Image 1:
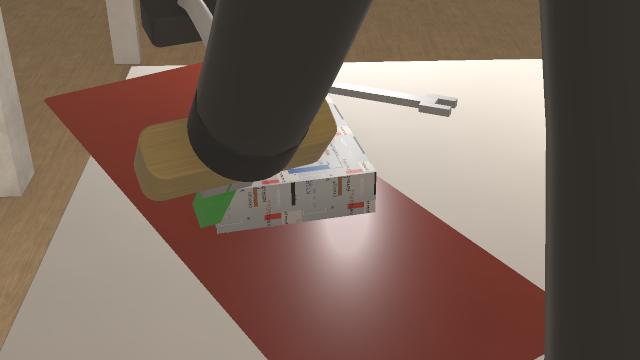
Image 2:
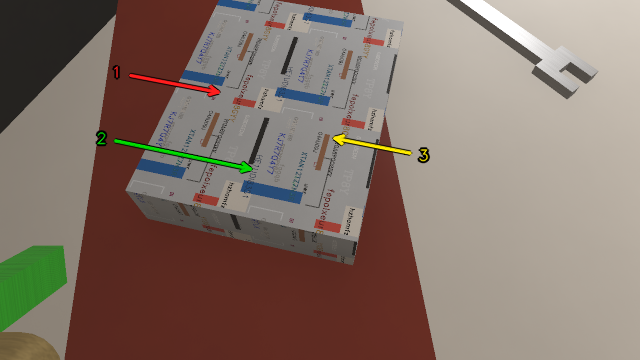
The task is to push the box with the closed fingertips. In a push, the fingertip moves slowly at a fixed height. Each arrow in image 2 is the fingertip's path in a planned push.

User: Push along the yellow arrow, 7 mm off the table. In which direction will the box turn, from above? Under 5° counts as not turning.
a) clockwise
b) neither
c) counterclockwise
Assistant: b
